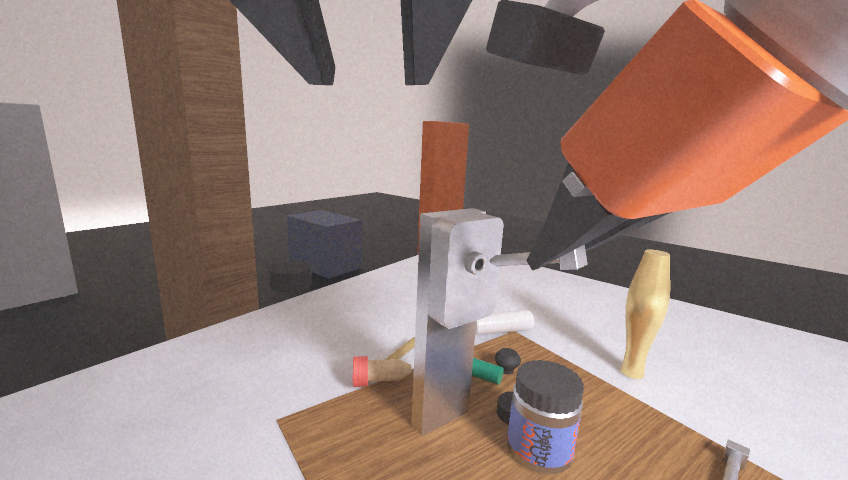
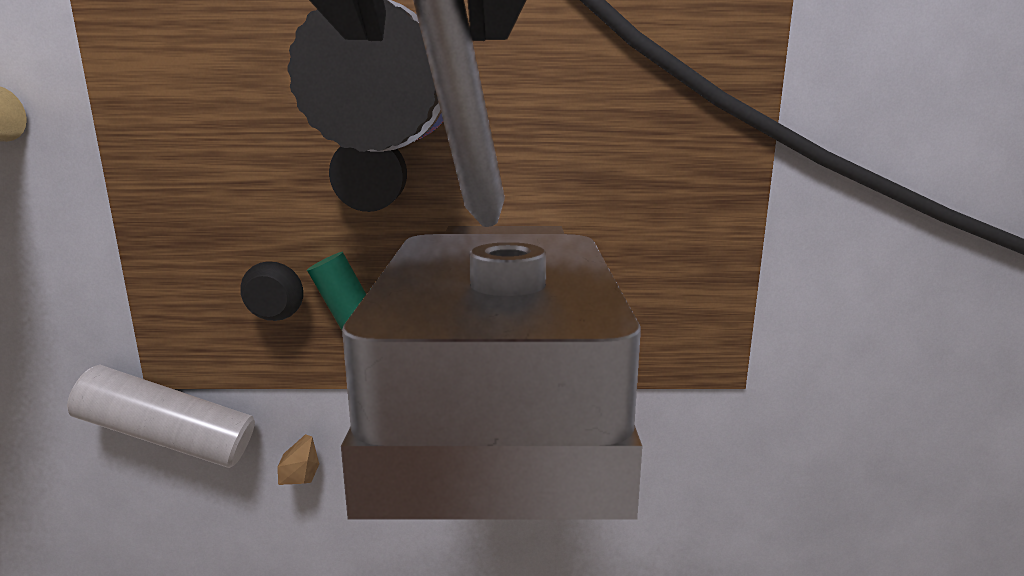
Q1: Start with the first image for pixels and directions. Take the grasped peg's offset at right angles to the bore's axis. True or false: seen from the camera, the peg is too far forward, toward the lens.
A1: False

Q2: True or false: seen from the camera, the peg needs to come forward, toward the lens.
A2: True

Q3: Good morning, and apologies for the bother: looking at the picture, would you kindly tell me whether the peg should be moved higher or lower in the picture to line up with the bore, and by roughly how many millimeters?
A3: Lower, by 5.0 mm

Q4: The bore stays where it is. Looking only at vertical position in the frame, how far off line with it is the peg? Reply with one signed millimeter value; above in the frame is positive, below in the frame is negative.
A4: +5.0 mm

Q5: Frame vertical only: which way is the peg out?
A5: Toward the top

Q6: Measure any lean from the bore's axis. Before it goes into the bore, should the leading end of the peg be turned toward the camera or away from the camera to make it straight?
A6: away

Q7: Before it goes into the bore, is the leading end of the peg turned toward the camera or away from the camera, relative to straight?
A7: toward

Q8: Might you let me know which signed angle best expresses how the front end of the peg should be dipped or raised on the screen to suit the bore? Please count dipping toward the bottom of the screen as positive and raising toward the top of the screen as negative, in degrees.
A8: -21°

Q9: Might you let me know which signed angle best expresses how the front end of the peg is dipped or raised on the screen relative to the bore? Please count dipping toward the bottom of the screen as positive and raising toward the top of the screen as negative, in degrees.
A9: +21°

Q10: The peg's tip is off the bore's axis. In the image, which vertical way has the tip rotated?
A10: Down
